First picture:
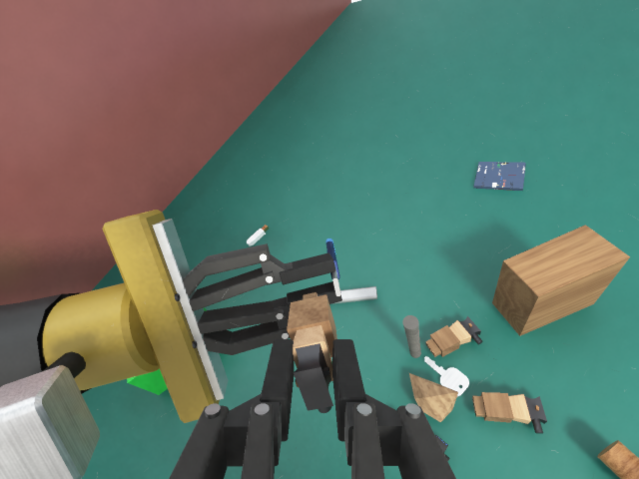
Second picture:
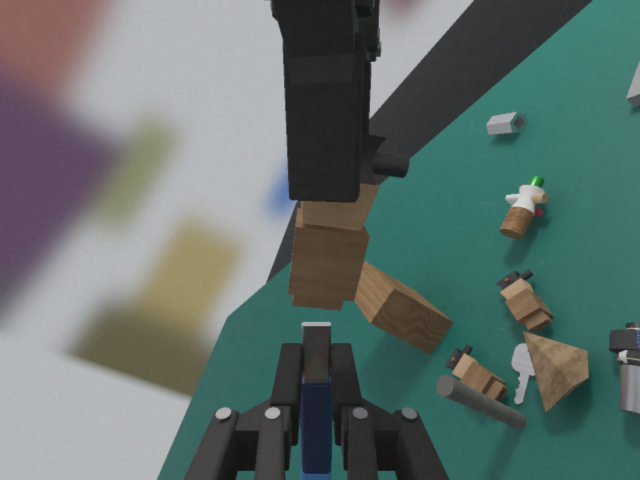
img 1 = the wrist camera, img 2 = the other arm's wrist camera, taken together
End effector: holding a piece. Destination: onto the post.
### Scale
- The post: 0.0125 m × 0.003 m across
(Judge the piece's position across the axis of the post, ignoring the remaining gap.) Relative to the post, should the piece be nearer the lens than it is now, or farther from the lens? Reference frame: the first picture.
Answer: Nearer

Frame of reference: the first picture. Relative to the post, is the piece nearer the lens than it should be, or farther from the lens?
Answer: Farther

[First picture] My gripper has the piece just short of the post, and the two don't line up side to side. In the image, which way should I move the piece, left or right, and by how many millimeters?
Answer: Right, 15 mm

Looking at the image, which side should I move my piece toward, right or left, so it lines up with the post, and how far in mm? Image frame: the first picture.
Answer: Right, 15 mm

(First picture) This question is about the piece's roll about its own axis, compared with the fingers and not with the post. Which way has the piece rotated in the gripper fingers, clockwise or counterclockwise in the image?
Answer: Counterclockwise

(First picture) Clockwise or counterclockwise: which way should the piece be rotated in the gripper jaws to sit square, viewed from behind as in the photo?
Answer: Clockwise

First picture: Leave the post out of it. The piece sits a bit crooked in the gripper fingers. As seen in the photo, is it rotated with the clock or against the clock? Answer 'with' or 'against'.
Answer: against

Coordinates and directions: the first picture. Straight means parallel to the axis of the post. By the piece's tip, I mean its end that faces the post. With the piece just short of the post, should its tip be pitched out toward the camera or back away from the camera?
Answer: Back away from the camera
